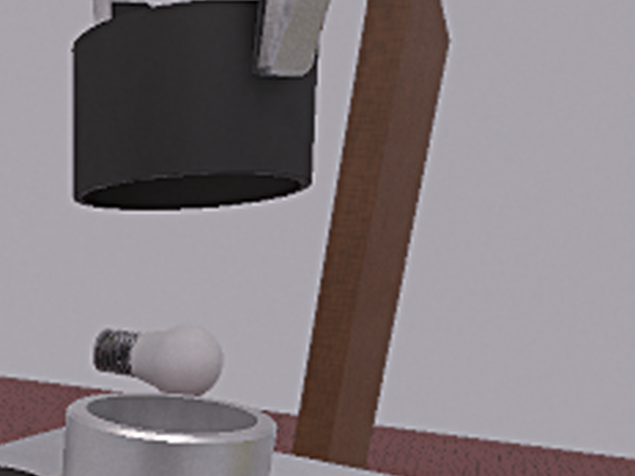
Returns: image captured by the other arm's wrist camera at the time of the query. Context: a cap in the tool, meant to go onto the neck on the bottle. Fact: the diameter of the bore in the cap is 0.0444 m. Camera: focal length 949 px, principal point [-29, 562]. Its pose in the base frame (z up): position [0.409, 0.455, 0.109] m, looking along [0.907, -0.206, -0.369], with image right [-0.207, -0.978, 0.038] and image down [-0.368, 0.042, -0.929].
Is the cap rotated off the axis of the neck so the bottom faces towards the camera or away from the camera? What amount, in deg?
towards, 8°
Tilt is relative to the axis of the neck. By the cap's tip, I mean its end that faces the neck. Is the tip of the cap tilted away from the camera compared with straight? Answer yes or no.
no
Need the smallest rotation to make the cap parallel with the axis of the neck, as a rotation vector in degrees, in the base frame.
[2, -10, 0]
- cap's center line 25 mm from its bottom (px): [191, 63]
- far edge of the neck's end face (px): [172, 393]
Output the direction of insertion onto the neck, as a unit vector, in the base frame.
[0.00, 0.00, -1.00]
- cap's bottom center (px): [189, 193]
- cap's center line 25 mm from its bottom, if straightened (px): [204, 59]
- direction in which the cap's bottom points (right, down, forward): [0.03, 0.98, 0.22]
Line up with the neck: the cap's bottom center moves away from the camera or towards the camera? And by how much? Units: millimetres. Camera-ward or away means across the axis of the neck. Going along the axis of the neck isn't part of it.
Unclear from this view: somewhere between 26 mm towards and 14 mm towards. A closer look or another angle would help.
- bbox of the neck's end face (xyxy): [71, 392, 273, 437]
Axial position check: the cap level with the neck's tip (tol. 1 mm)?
no
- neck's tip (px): [170, 412]
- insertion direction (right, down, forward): [-0.04, 0.93, 0.37]
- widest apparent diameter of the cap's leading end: 240 px
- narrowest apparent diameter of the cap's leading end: 36 px
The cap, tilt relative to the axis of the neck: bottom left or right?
right
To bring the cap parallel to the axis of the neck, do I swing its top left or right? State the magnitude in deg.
right, 5°
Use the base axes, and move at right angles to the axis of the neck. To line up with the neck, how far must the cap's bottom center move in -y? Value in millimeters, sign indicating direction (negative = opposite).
-7
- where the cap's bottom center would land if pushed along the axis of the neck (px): [166, 393]
